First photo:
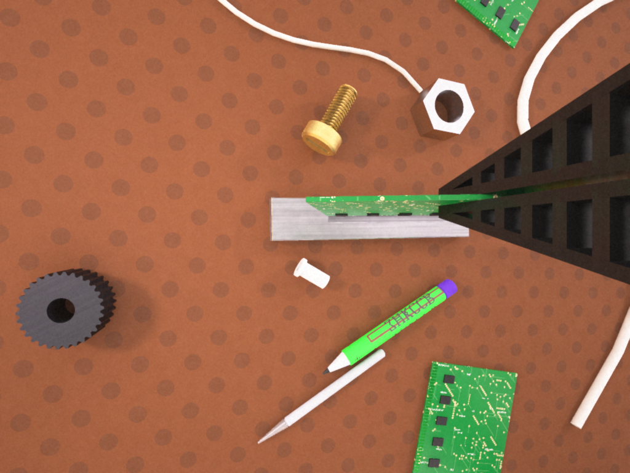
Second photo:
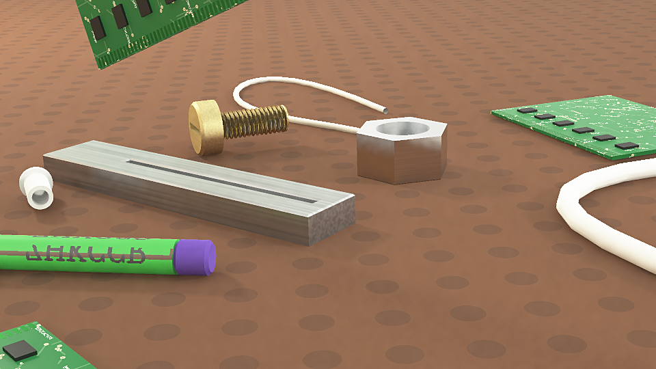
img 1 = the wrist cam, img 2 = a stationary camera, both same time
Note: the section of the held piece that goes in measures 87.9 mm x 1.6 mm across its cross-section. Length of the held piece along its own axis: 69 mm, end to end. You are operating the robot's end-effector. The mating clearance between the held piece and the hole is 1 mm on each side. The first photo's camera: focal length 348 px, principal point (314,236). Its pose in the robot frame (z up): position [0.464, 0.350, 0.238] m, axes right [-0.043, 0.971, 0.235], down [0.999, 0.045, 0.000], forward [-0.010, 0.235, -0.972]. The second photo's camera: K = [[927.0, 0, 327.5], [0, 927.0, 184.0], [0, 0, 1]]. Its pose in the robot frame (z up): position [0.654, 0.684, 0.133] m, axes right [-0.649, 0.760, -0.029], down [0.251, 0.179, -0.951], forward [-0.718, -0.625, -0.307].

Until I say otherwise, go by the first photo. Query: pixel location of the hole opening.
(398,218)
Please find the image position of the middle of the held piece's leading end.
(417,213)
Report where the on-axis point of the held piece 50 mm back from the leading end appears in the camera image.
(442,203)
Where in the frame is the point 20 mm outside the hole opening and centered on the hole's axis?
(414,216)
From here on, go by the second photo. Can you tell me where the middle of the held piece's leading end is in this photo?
(173,35)
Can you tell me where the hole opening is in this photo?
(213,178)
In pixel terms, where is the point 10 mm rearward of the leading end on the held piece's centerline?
(163,7)
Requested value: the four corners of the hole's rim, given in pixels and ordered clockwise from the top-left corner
(123,160), (130,158), (318,199), (311,202)
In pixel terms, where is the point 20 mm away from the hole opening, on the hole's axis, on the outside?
(209,122)
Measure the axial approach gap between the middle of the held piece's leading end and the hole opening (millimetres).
49 mm
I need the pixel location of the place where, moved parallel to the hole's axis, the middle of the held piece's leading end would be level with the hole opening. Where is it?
(184,172)
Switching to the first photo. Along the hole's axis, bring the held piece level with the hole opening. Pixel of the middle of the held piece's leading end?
(376,218)
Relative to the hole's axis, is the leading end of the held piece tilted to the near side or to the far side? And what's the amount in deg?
far side, 20.8°
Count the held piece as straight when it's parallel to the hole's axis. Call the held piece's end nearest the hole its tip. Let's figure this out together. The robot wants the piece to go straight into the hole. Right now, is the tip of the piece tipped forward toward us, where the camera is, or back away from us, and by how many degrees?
Back away from us, 20.8 degrees.
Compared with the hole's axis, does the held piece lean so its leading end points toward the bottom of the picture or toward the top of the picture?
down
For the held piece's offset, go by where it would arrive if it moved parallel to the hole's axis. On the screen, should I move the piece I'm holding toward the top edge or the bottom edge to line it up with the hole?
bottom
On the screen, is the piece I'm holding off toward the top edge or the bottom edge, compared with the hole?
top
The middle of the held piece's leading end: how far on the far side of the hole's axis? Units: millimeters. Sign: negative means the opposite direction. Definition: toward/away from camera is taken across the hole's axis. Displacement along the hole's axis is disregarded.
-14
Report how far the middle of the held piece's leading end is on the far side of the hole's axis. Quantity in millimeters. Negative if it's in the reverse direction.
-14
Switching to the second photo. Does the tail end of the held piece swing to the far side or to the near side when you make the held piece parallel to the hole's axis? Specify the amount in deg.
near side, 15.7°
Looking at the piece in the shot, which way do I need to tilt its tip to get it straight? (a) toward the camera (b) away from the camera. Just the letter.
b
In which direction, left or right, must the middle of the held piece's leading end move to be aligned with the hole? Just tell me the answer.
right
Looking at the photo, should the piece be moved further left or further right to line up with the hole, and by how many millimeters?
Further right, 10 mm
